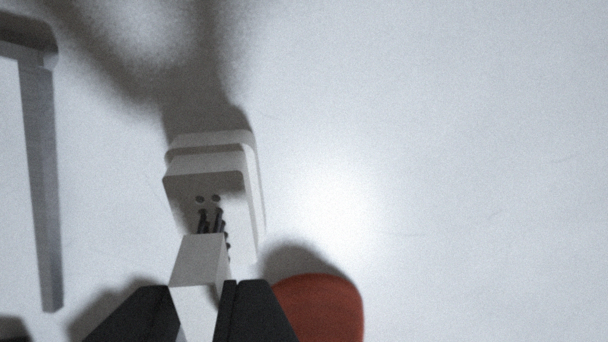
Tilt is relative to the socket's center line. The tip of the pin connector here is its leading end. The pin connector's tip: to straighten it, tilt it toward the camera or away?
Away, by 2°.
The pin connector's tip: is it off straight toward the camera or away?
Toward, by 2°.
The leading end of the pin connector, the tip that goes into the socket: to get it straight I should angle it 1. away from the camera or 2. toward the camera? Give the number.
1
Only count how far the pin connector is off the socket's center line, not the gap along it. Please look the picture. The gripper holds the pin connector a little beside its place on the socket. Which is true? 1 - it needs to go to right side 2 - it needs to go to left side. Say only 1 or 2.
2
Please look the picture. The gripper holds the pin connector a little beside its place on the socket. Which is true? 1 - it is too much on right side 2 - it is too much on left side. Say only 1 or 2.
1
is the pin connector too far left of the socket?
no
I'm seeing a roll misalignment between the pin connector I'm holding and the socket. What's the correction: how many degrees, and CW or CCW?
2° CCW
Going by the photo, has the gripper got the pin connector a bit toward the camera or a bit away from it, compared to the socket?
A bit away from the camera, 4 mm.
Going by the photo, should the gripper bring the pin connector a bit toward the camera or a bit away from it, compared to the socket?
A bit toward the camera, 4 mm.
